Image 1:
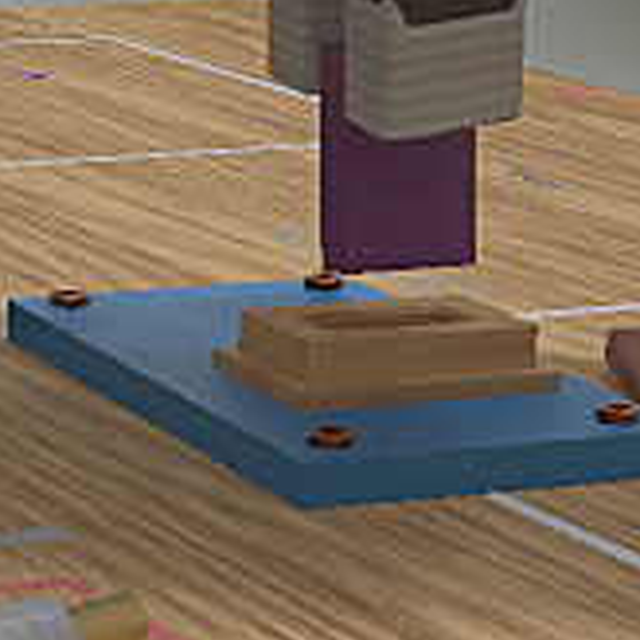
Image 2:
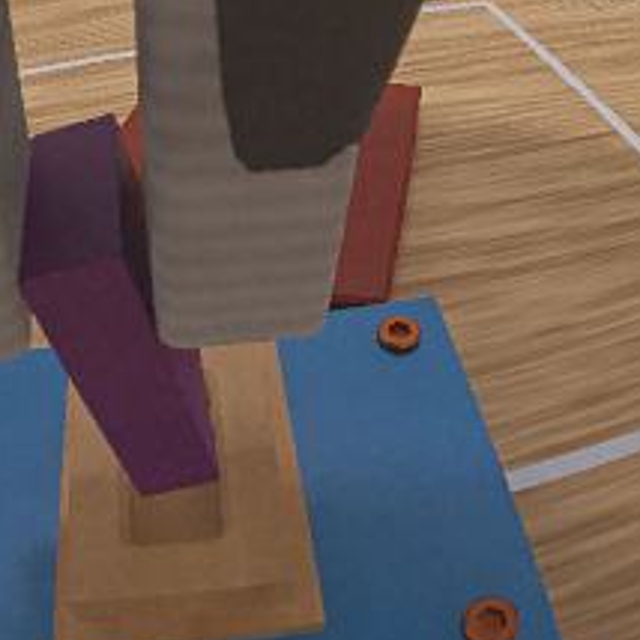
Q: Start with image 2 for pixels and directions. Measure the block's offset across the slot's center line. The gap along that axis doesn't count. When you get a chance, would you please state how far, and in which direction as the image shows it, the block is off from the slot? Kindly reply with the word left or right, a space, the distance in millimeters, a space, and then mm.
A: right 1 mm

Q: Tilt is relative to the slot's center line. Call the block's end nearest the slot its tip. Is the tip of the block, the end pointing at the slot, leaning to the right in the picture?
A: Yes

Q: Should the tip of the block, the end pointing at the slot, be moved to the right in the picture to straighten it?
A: No

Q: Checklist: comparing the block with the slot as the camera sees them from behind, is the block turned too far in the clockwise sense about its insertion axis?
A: No

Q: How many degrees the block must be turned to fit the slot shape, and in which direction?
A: 3.0° clockwise

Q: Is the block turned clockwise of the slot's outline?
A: No.
